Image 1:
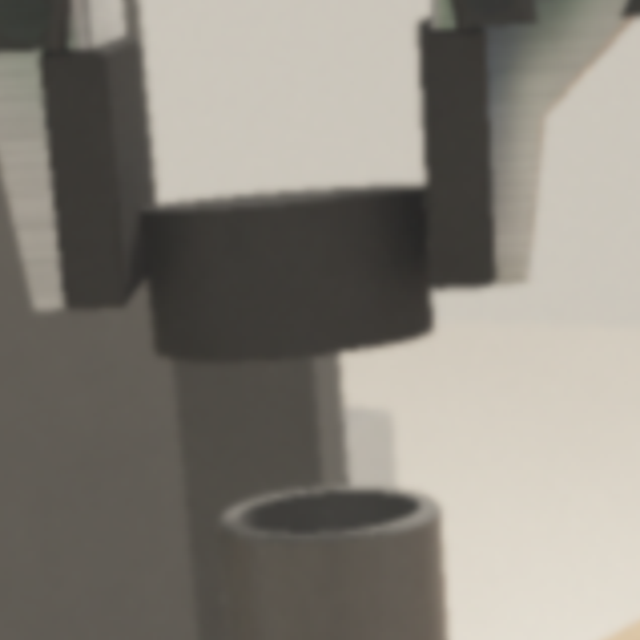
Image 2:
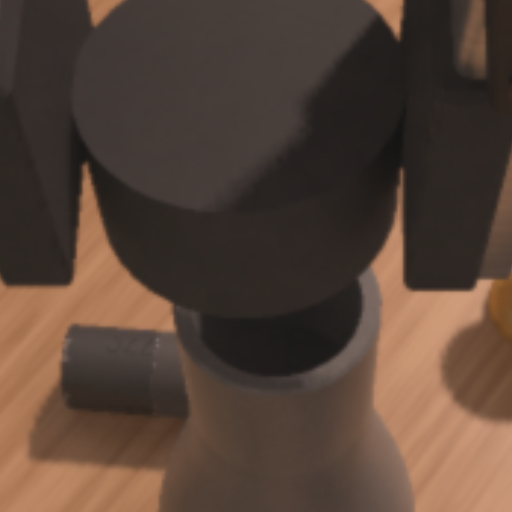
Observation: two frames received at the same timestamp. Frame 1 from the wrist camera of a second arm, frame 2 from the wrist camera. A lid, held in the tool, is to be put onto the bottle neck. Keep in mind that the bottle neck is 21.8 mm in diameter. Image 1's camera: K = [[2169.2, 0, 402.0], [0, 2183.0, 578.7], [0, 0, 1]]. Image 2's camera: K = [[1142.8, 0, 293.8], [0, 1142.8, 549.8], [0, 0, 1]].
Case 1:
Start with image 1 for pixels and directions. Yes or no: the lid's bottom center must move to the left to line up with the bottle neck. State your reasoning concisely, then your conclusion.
Bottom at (295, 342), bottle neck at (329, 511)
Gap along the axis ≈ 16.6 mm
Pushed straight on, it lands at (308, 512)
Its miss has a component of 21.3 px to the left
Scale that way ≈ 10.31 px/mm
Offset = 21.3 / 10.31 = 2.1 mm
=> no
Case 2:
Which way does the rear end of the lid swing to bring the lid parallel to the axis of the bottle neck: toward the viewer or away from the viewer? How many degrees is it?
2 degrees toward
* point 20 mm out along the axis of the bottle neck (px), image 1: (314, 304)
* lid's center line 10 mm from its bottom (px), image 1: (285, 235)
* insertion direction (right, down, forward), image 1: [0.06, 0.96, 0.26]
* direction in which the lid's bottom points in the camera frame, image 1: [0.08, 0.97, 0.22]
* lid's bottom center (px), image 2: (249, 197)
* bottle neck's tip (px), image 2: (277, 302)
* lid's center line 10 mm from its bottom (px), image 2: (241, 113)
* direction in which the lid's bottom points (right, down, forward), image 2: [0.03, 0.41, 0.91]
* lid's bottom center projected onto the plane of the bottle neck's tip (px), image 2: (257, 302)
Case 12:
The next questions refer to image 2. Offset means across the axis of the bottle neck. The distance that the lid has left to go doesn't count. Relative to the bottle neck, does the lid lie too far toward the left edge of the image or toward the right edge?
It lies too far toward the left edge.
